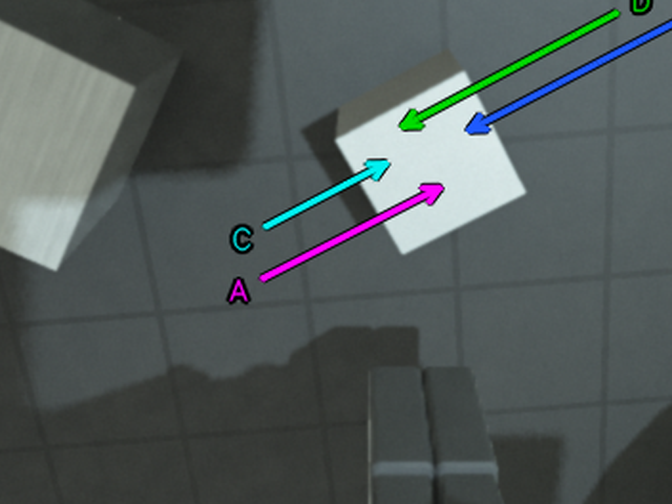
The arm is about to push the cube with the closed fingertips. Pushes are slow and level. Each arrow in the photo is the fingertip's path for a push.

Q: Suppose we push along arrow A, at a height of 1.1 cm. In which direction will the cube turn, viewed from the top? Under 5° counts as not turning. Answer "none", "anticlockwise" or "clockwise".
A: anticlockwise
